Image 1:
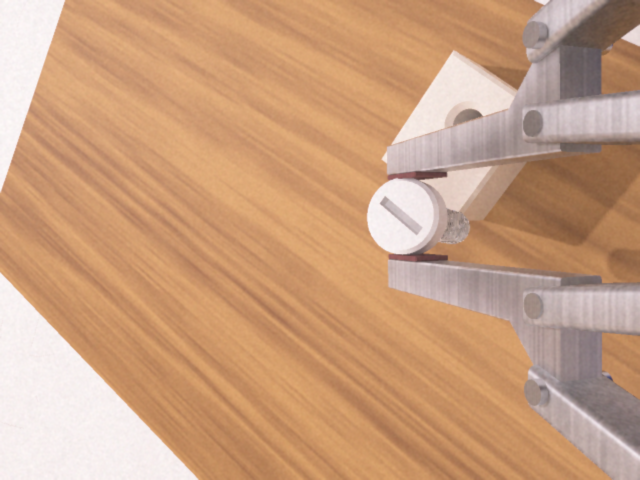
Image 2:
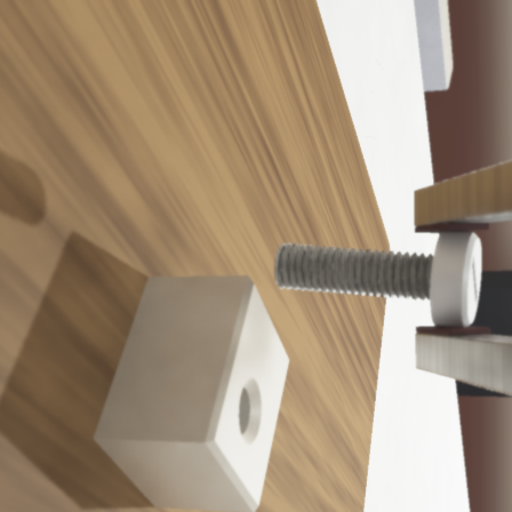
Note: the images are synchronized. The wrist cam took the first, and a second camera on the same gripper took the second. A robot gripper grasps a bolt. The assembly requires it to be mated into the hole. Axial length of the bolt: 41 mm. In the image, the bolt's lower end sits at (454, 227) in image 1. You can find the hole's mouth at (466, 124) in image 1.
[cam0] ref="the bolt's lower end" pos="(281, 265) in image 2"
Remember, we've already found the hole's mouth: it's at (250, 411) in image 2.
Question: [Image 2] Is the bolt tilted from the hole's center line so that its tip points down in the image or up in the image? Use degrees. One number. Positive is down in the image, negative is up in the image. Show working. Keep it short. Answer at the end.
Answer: Tip at (281, 265)
30 mm back along its center line: (419, 276)
If it were straight, that would be at (421, 263)
The difference has a component of 14.0 px down in the image
At about 4.91 px/mm, that's 14.0 / 4.91 = 2.9 mm
Its tail end leans asin(2.9 / 30) = 6° that way, so its tip points up in the image
=> -6
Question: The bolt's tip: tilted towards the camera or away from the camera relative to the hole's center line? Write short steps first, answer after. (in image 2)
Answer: If it were straight, the bolt would be seen about 72° from end-on
It's seen about 70° from end-on
Its tail end leans 72 - 70 = 2° towards the camera, so its tip points away from the camera
=> Away
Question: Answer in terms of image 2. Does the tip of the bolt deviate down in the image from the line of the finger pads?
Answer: No
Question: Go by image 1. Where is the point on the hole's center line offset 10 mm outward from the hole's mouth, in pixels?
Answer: (454, 121)
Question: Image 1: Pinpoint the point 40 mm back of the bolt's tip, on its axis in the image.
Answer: (402, 215)
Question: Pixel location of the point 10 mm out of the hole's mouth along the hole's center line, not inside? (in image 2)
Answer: (295, 412)
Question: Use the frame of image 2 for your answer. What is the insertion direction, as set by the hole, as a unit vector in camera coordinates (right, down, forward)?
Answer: [-0.97, 0.01, 0.26]
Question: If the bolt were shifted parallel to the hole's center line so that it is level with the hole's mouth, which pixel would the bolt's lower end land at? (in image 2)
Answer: (250, 266)
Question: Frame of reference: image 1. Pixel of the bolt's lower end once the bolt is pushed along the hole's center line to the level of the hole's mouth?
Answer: (462, 227)
